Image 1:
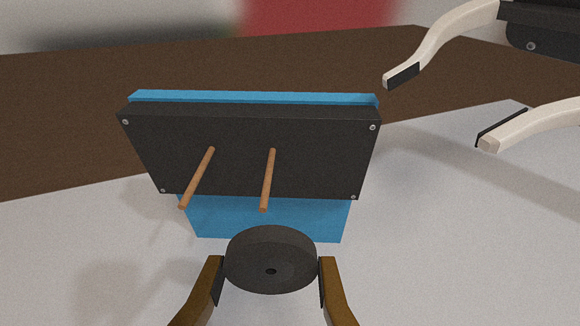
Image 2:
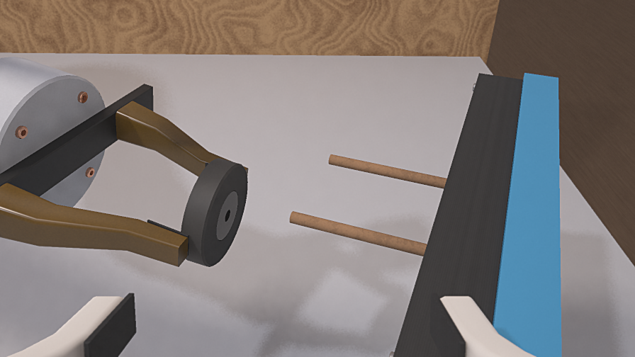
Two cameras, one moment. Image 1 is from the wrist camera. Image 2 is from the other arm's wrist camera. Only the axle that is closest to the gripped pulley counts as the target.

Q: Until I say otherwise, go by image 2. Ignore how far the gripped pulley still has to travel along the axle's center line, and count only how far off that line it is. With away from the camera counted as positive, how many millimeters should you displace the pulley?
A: 5.4 mm
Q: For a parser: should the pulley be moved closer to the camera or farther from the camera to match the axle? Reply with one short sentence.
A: It should be moved farther from the camera.
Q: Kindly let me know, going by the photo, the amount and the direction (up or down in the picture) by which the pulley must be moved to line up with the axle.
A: Up, 5.7 mm
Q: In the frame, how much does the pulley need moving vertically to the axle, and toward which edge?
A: 5.7 mm, toward the top edge
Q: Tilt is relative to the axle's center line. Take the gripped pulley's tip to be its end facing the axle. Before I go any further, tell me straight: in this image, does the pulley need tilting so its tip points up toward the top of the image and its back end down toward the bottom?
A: Yes
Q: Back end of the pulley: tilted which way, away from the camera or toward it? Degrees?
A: Toward the camera, 7°
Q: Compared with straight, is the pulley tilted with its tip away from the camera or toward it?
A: It's tilted with its tip away from the camera.
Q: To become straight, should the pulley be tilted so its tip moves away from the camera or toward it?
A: It should be tilted so its tip moves toward the camera.
